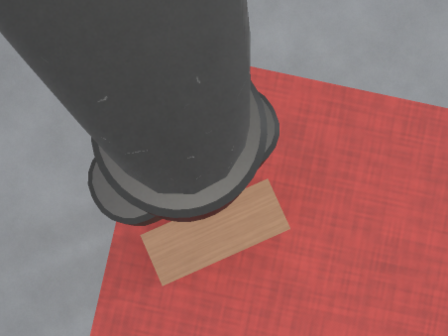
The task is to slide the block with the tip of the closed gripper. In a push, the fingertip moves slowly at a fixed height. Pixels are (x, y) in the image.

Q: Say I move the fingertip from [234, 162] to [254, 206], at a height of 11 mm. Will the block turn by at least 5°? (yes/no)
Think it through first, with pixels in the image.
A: In the image, it goes mostly down.
The center of mass is at [214, 232].
The push's line passes right of the center of mass.
Pushing down, right of the center of mass, turns it clockwise.
Answer: yes
